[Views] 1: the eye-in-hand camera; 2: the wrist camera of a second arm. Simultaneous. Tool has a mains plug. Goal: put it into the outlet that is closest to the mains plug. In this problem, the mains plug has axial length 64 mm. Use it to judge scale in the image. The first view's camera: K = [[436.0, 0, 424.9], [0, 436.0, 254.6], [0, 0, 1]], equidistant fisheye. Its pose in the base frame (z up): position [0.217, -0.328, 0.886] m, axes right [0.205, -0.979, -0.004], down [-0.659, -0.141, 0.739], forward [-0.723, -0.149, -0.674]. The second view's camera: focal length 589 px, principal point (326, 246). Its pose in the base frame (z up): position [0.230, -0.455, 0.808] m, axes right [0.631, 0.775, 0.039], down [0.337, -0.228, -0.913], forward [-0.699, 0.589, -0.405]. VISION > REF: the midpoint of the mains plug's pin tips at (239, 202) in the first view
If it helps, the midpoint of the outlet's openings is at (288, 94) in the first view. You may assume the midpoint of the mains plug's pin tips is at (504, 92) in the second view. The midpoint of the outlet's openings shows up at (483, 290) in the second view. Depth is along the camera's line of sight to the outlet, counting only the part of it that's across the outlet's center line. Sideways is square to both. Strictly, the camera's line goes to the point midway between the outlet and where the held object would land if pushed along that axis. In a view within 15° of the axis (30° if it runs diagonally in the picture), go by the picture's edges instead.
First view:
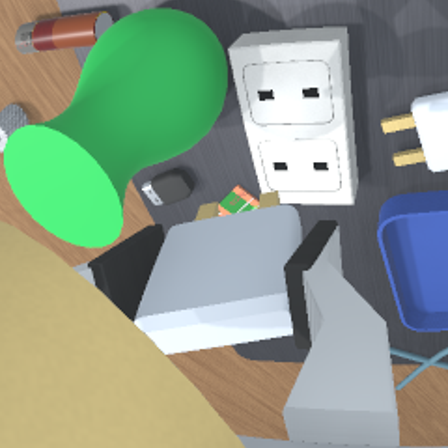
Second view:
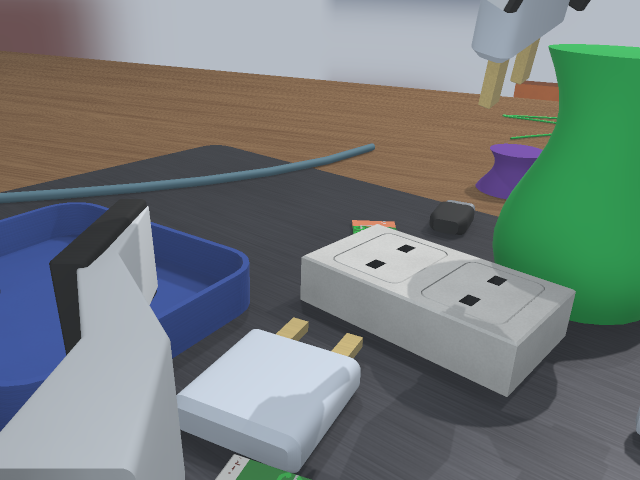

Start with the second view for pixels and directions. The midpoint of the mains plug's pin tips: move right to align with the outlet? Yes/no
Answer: Yes
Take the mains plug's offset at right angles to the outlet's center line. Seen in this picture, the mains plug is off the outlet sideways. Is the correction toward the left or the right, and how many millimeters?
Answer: Toward the right, 4.0 mm
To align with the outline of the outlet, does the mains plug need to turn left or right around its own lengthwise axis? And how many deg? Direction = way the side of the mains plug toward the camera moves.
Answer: Left, 2°
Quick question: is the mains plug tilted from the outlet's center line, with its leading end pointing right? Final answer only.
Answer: No
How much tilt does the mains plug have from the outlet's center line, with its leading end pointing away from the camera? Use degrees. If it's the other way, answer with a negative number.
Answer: 18
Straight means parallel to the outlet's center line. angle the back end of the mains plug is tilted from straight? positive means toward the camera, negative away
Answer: +18°
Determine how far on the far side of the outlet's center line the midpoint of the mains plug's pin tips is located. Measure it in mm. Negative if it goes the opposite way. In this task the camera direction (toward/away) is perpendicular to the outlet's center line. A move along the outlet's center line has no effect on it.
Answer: 1.5
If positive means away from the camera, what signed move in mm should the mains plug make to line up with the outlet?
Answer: -1.5 mm
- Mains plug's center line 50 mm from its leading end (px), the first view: (221, 295)
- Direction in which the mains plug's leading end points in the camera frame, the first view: [-0.25, -0.57, 0.78]
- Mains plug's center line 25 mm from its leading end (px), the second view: (523, 16)
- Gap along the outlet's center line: 72.4 mm
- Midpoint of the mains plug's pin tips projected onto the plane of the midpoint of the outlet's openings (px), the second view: (473, 286)
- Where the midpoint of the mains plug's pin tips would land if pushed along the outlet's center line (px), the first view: (289, 102)
